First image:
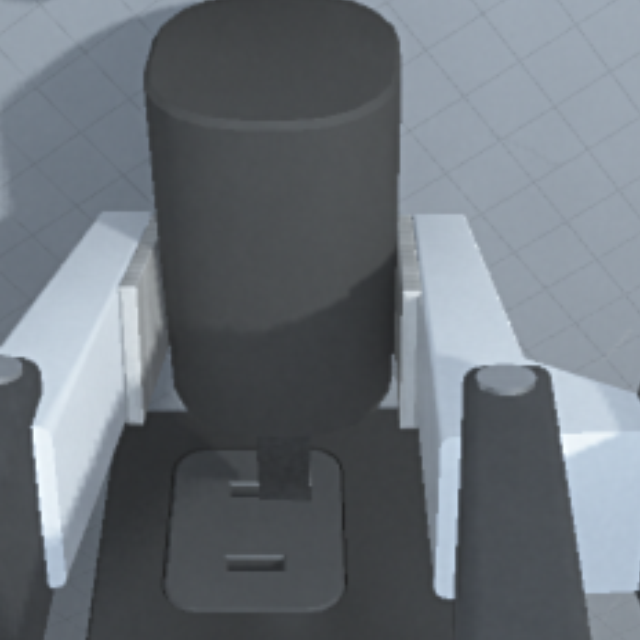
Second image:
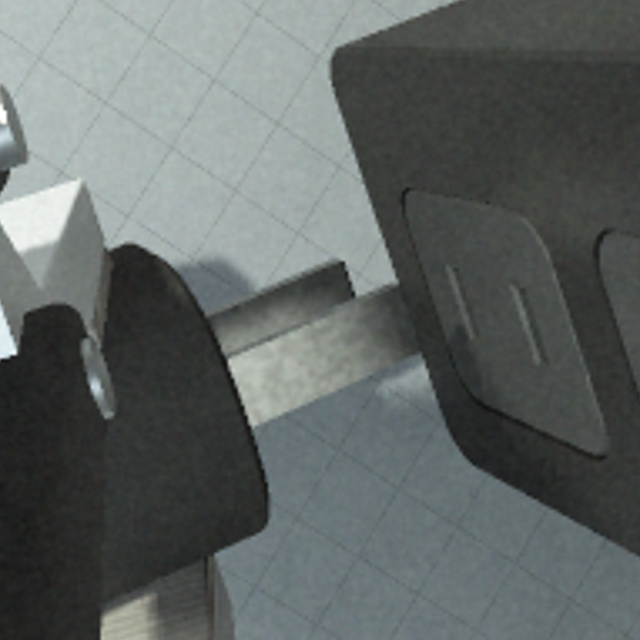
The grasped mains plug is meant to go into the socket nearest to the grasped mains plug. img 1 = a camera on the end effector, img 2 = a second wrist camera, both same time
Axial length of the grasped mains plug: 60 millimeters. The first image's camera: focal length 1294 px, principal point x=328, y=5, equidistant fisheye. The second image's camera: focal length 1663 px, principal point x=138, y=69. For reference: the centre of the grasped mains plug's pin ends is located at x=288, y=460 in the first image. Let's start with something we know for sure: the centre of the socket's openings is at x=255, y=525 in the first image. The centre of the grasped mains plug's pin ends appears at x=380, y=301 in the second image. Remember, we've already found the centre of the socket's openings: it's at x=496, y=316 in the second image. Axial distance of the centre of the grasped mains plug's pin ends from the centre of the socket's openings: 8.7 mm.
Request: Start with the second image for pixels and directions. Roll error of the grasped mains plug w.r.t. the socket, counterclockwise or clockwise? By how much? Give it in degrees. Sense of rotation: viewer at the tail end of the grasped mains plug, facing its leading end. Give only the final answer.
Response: 2° clockwise

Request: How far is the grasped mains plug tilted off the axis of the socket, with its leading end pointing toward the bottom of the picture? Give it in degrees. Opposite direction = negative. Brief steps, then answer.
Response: Leading end at x=380, y=301
20 mm back along its center line: x=179, y=388
If it were straight, that would be at x=179, y=388
The difference has a component of 0.0 px toward the bottom of the picture
At about 11.68 px/mm, that's 0.0 / 11.68 = 0.0 mm
Its tail end leans asin(0.0 / 20) = 0° that way
Answer: 0

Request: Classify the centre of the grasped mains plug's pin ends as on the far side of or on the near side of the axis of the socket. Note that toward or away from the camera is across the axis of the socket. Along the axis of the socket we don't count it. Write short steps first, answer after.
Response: The second image: leading end at x=380, y=301, socket at x=496, y=316
The first image: leading end at x=288, y=460, socket at x=255, y=525
Let g be the gap along the axis, d the offset away from the second image's camera, and s the offset downward in the second image
s ≈ -5.3 mm
In the second image it looks 8.8 mm out along the axis: 0.93 g + 0.37 d + 0.01 s = 8.8
In the first image it looks 8.1 mm out along the axis: 0.64 g + 0.74 d - 0.19 s = 8.1
Solving: g = 8.7 mm, d = 2.1 mm
Answer: far side

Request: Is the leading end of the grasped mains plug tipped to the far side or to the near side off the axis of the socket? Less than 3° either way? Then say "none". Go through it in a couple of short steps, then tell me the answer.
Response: Leading end at x=380, y=301
20 mm back along its center line: x=179, y=388
If it were straight, that would be at x=179, y=388
The difference has a component of 0.0 px to the far side
At about 2.22 px/mm, that's 0.0 / 2.22 = 0.0 mm
Its tail end leans asin(0.0 / 20) = 0° that way
Answer: none

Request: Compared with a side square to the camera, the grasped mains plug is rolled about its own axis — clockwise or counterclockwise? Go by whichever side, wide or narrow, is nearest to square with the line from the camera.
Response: clockwise
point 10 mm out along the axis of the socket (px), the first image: x=252, y=474
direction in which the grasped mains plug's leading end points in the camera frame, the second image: [0.91, -0.34, 0.24]
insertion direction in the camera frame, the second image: [0.91, -0.34, 0.24]
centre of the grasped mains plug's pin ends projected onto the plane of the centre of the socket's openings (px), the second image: x=463, y=265
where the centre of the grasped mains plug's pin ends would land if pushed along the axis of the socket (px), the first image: x=289, y=504

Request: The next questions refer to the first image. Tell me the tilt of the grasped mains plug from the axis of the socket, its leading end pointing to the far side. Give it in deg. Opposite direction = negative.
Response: 0

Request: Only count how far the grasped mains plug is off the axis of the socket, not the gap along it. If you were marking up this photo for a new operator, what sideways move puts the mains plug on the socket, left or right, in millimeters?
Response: Left, 4.6 mm
